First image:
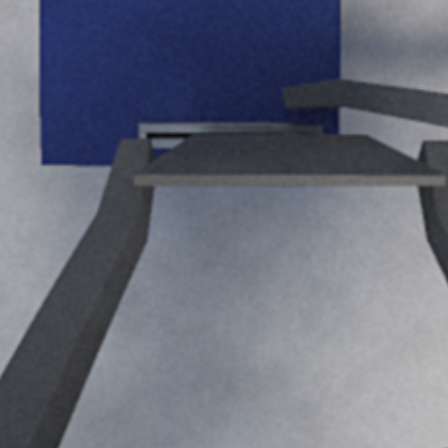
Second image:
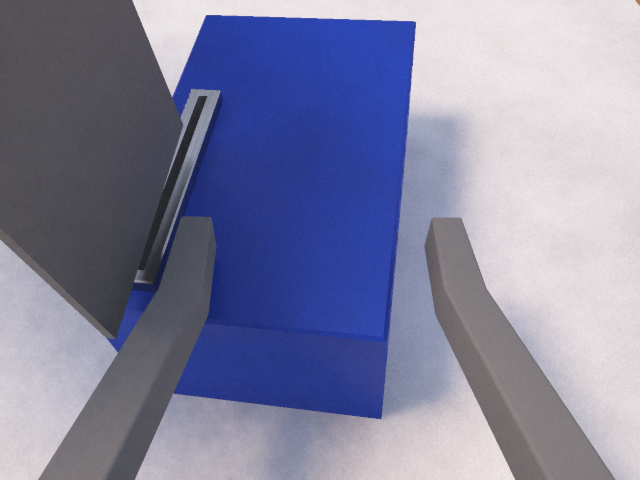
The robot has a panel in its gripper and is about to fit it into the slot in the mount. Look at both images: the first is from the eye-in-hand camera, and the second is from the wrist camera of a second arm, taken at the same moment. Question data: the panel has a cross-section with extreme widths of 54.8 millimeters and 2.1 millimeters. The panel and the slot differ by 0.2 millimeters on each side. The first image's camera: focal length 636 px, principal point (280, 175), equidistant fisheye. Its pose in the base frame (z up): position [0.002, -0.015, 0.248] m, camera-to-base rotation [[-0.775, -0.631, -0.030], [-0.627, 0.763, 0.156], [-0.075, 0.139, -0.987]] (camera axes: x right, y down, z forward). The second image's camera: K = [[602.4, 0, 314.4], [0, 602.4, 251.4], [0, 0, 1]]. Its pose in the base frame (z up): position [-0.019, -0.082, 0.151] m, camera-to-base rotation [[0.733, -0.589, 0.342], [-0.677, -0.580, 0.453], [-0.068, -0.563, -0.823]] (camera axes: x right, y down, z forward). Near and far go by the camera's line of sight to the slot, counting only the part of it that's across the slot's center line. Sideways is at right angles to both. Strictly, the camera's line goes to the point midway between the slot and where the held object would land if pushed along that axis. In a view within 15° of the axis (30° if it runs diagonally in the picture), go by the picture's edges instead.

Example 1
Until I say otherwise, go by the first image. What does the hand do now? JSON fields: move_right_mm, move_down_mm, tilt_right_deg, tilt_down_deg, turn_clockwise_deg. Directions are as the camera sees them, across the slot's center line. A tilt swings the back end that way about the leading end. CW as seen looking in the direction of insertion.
{"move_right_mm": -17.3, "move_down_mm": 0.1, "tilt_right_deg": -6, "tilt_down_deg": 0, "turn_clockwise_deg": 0}
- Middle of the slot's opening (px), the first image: (227, 136)
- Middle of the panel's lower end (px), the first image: (280, 137)
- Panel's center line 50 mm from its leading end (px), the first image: (284, 153)
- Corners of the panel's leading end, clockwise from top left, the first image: (194, 133), (365, 134), (365, 140), (194, 140)
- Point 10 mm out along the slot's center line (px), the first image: (222, 138)
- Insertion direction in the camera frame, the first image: [0.08, -0.14, 0.99]
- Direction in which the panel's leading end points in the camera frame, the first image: [-0.02, -0.14, 0.99]
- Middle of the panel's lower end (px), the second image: (148, 221)
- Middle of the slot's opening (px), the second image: (174, 173)
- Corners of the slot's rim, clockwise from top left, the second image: (198, 95), (207, 96), (144, 270), (133, 269)
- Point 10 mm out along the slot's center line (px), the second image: (162, 144)
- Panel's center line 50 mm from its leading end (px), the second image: (39, 43)
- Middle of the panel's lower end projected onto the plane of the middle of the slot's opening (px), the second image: (153, 231)
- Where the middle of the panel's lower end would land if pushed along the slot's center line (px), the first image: (281, 136)

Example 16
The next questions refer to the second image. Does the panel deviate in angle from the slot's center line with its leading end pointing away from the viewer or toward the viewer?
Away
